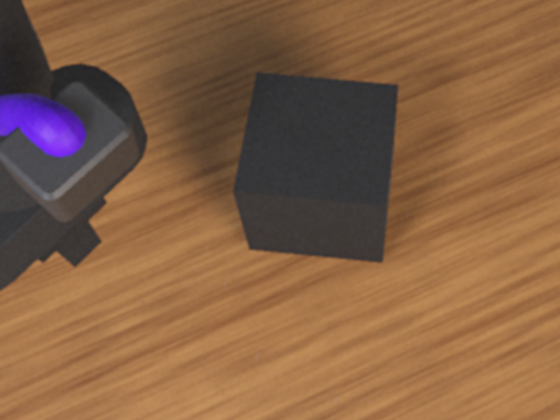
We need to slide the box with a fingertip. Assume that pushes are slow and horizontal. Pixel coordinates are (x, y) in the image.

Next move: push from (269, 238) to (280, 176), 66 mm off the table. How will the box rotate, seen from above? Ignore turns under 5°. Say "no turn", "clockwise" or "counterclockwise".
clockwise
